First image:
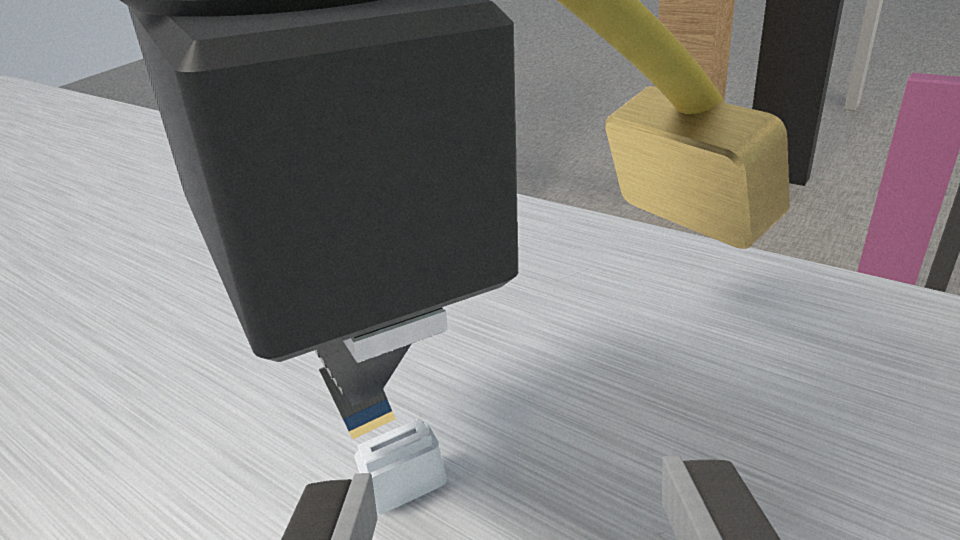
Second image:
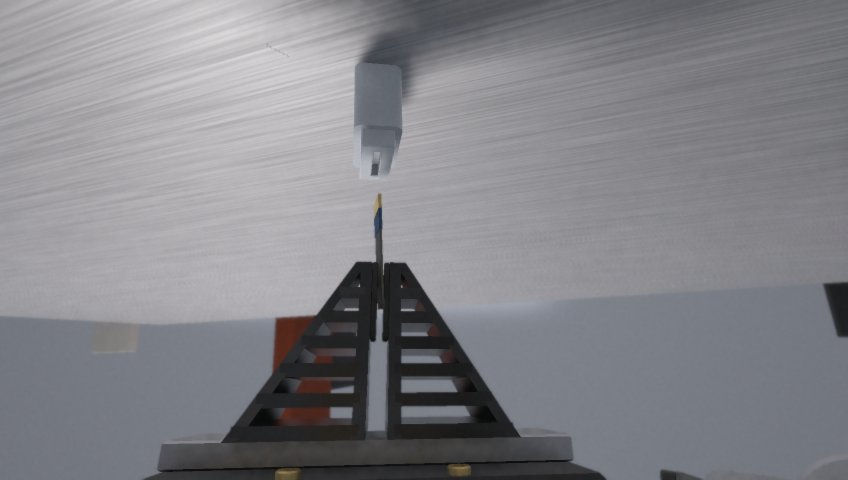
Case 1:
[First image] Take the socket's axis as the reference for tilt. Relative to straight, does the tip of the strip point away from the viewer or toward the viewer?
away
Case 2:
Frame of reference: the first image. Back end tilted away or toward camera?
toward
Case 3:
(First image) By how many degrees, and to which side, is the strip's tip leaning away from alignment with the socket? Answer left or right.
5 degrees, right
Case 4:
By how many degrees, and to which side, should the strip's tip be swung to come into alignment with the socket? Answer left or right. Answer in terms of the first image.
5 degrees, left
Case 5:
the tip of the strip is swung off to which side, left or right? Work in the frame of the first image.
right
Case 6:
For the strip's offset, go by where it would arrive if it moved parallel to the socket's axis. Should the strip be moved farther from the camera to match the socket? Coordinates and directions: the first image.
Yes
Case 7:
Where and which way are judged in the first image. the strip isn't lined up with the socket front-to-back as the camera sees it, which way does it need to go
back, away from the camera
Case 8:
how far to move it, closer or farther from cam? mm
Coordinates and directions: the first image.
farther, 1.4 mm
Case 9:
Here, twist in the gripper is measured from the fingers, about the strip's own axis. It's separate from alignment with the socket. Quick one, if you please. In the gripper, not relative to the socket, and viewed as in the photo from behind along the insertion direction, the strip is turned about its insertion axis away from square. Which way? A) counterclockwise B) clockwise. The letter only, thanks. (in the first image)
B
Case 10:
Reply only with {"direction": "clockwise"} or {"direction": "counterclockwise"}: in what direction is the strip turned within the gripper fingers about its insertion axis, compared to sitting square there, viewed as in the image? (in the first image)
{"direction": "clockwise"}
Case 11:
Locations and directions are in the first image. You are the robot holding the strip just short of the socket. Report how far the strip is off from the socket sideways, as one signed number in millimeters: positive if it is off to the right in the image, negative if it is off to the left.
-5.1 mm
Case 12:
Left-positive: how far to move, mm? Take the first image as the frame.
-5.1 mm
